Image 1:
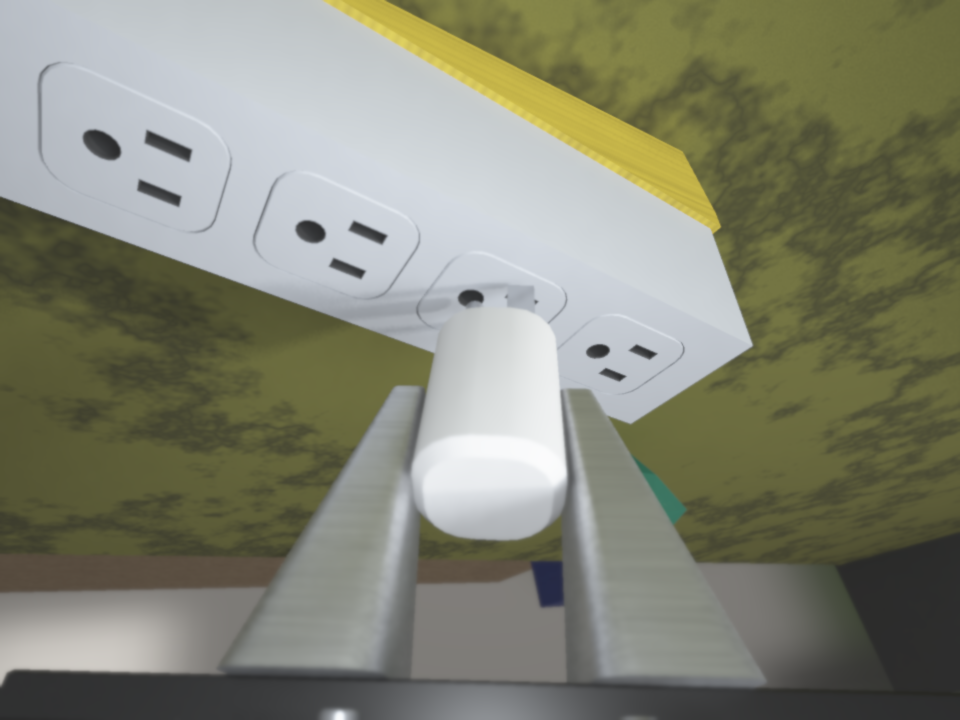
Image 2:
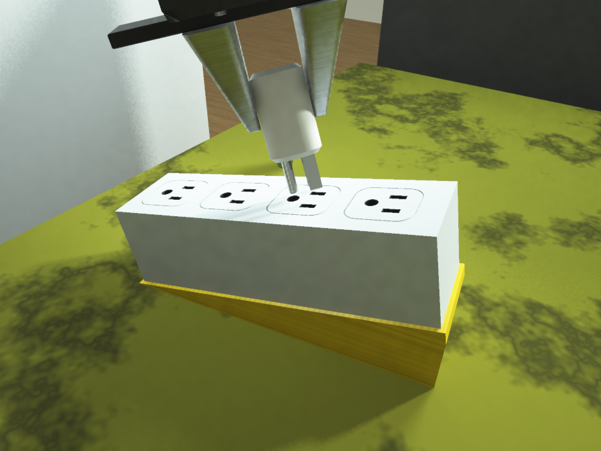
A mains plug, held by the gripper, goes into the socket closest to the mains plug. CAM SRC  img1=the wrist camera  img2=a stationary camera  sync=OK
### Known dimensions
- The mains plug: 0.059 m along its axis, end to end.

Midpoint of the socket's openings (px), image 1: (490, 306)
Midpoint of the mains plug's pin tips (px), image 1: (498, 309)
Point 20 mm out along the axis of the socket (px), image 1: (491, 370)
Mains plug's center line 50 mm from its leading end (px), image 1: (490, 459)
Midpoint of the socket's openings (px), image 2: (303, 199)
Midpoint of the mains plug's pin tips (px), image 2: (305, 189)
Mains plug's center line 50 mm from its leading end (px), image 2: (279, 89)
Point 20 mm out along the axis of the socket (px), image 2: (296, 162)
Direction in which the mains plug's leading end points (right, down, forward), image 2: [0.25, 0.94, 0.25]
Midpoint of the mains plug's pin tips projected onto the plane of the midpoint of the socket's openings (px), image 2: (306, 195)
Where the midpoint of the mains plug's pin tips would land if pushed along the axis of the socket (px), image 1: (498, 298)
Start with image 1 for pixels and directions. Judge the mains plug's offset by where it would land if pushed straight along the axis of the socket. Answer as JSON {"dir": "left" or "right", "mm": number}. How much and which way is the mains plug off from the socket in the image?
{"dir": "right", "mm": 2}
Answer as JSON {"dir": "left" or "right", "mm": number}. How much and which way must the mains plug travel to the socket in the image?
{"dir": "left", "mm": 2}
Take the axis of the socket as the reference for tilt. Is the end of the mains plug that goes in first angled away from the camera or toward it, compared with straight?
away
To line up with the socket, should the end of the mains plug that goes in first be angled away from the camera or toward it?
toward
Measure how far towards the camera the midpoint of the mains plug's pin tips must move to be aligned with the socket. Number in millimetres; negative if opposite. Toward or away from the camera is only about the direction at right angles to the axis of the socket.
-3
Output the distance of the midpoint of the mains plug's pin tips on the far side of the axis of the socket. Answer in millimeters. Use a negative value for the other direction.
-3
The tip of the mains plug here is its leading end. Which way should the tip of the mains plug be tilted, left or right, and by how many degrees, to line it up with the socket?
Left, 3 degrees
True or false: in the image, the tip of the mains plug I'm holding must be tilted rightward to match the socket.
False
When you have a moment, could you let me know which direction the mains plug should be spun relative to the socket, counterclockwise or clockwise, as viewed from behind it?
Clockwise
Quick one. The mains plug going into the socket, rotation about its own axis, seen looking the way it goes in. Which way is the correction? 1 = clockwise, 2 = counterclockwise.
1
